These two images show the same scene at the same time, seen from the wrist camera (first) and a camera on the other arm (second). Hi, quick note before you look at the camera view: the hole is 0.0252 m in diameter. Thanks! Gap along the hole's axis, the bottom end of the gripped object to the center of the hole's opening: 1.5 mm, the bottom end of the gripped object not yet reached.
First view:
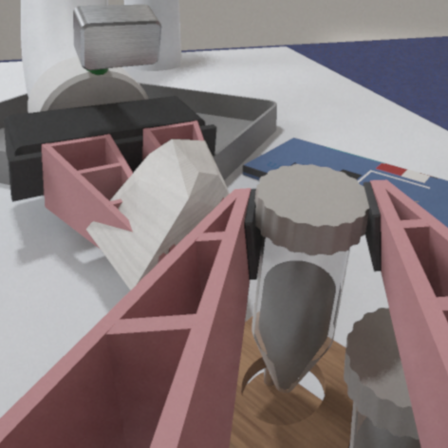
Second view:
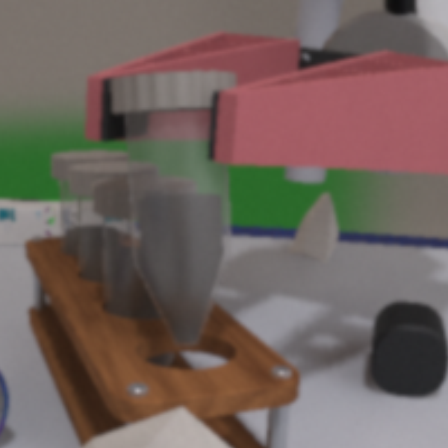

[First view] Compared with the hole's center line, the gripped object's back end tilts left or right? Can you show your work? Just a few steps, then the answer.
Leading end at [285, 383]
50 mm back along its center line: [306, 242]
If it were straight, that would be at [289, 237]
The difference has a component of 17.2 px right
At about 3.73 px/mm, that's 17.2 / 3.73 = 4.6 mm
Its back end leans asin(4.6 / 50) = 5° that way, so its leading end points left
Answer: right
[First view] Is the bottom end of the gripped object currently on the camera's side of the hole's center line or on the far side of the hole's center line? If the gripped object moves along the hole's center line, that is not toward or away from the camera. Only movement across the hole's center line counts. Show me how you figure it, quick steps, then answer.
The first view: leading end at [285, 383], hole at [283, 384]
The second view: leading end at [186, 343], hole at [186, 350]
Let g be the gap along the axis, d the offset away from the first view's camera, and s the offset to the right in the first view
s ≈ 0.4 mm
In the first view it looks 0.3 mm out along the axis: 0.66 g + 0.75 d = 0.3
In the second view it looks 1.7 mm out along the axis: 0.93 g - 0.3 d + 0.19 s = 1.7
Solving: g = 1.5 mm, d = -0.9 mm
Answer: camera's side
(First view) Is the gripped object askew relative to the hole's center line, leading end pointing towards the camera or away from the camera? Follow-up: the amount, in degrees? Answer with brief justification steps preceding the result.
Leading end at [285, 383]
50 mm back along its center line: [306, 242]
If it were straight, that would be at [289, 237]
The difference has a component of 3.8 px towards the camera
At about 2.21 px/mm, that's 3.8 / 2.21 = 1.7 mm
Its back end leans asin(1.7 / 50) = 2° that way, so its leading end points away from the camera
Answer: 2° away
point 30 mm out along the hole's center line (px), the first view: [285, 301]
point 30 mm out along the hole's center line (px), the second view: [187, 231]
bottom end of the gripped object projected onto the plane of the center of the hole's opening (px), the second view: [186, 348]
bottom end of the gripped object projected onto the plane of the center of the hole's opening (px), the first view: [285, 387]
